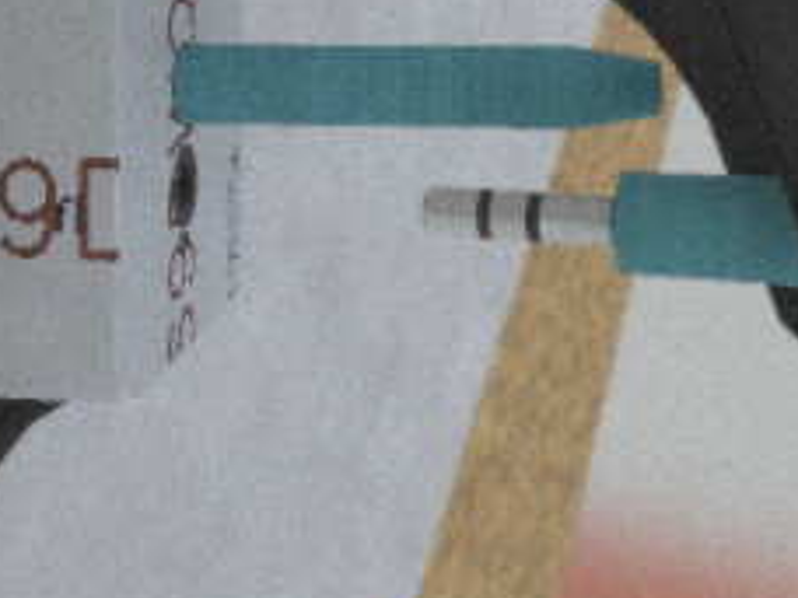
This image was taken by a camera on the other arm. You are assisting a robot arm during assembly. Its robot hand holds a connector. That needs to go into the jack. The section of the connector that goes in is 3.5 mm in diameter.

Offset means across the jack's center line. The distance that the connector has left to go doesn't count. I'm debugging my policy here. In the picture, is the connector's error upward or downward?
Downward
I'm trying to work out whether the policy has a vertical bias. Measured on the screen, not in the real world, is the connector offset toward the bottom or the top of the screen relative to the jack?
Bottom
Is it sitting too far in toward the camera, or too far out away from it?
Too far in toward the camera
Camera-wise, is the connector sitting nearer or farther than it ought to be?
nearer
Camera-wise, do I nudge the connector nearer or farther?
farther
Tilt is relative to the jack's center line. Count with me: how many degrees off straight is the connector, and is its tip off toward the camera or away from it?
12 degrees, away from the camera.
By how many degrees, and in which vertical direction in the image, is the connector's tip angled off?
2° up
